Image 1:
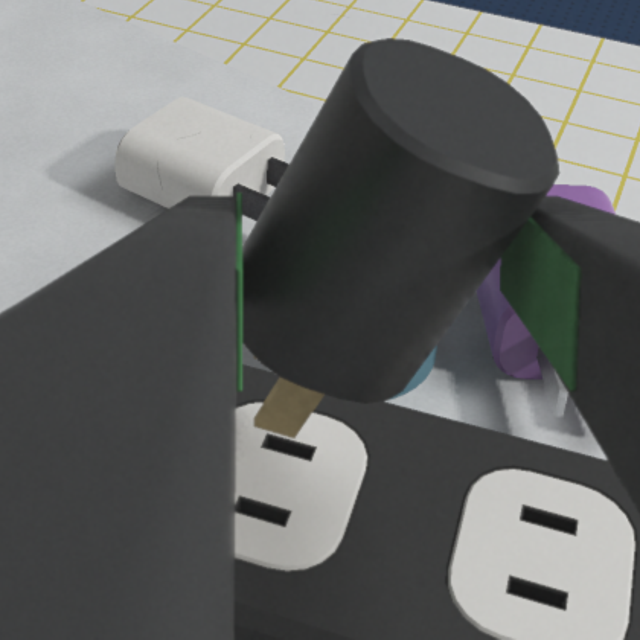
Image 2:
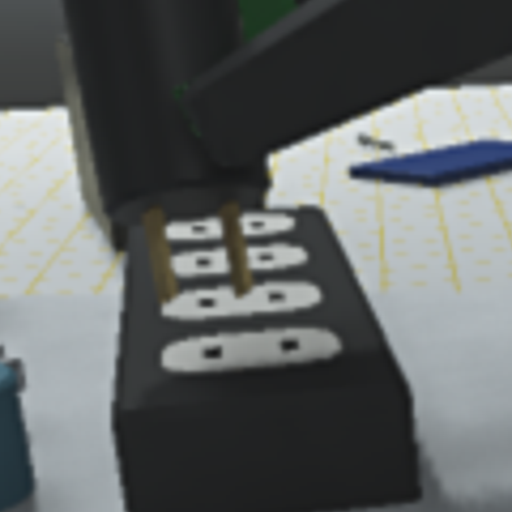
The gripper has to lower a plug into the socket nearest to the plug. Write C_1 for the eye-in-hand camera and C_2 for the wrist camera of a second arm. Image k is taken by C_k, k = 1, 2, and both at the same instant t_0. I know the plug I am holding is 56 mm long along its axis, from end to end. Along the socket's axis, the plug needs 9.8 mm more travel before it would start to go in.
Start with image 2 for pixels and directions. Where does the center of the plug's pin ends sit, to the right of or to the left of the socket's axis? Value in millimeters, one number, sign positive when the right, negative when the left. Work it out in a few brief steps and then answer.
Tip at (207, 298), socket at (251, 348)
Gap along the axis ≈ 9.8 mm
Pushed straight in, it lands at (215, 356)
Its miss has a component of 36.7 px to the left
Scale that way ≈ 6.13 px/mm
Offset = 36.7 / 6.13 = 6.0 mm
So: -6.0

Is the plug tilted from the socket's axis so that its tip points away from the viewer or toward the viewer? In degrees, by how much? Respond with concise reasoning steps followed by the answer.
If it were straight, the plug would be seen about 78° from end-on
It's seen about 99° from end-on
Its back end leans 99 - 78 = 21° away from the viewer, so its tip points toward the viewer
So: 21° toward

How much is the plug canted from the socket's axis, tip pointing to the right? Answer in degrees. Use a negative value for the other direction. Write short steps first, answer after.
Tip at (207, 298)
30 mm back along its center line: (172, 116)
If it were straight, that would be at (181, 110)
The difference has a component of 10.5 px to the left
At about 6.43 px/mm, that's 10.5 / 6.43 = 1.6 mm
Its back end leans asin(1.6 / 30) = 3° that way, so its tip points to the right
So: 3

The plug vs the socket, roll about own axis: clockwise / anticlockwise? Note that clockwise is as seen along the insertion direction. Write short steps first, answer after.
Across its tip, its midline runs from (164, 302) to (248, 294)
Matched to the socket, that would run from (163, 304) to (251, 292)
So it's rolled about 19° anticlockwise
So: Anticlockwise

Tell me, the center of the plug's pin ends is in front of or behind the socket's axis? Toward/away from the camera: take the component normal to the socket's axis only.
In front
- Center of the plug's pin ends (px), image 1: (272, 395)
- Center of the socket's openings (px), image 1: (275, 478)
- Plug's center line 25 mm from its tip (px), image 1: (347, 279)
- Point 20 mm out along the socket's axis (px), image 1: (281, 375)
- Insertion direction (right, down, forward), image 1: [-0.03, 0.86, 0.50]
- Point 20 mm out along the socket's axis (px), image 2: (235, 230)
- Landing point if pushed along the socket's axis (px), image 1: (270, 443)
